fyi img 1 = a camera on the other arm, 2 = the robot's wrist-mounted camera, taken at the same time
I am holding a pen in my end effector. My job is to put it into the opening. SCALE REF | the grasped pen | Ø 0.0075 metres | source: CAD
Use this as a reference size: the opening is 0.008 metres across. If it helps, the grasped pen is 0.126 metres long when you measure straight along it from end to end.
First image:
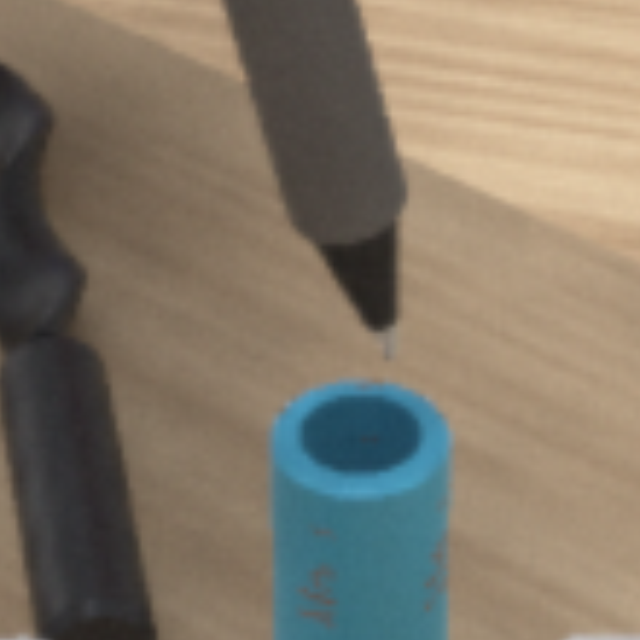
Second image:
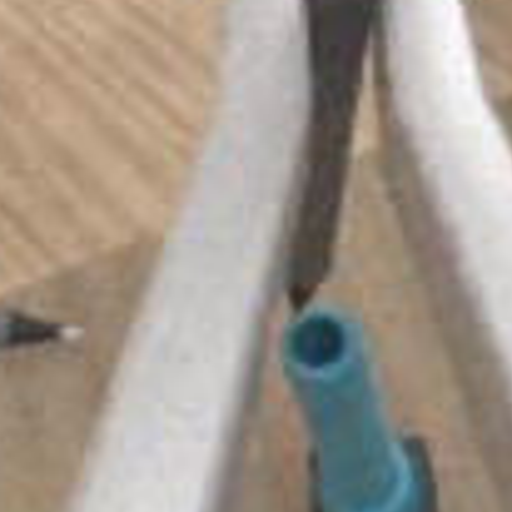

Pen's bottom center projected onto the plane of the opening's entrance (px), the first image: (391, 428)
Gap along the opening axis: 0.0061 m

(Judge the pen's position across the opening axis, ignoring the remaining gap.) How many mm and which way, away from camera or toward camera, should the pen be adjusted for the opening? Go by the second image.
1.2 mm toward the camera.
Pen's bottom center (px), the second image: (296, 317)
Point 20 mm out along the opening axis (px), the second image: (293, 268)
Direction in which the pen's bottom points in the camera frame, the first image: [0.25, 0.61, 0.75]

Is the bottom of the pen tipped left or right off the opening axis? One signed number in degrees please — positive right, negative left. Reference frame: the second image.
-13.1

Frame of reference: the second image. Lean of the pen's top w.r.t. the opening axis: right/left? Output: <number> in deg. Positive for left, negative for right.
-13.1
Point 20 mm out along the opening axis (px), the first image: (359, 183)
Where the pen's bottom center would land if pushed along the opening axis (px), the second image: (303, 338)
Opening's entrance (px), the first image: (360, 433)
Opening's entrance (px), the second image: (317, 341)

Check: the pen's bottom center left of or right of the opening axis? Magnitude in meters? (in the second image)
0.0017 m left

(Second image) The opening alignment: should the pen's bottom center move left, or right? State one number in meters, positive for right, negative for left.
0.0017
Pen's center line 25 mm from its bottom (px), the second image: (309, 217)
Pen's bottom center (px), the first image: (391, 355)
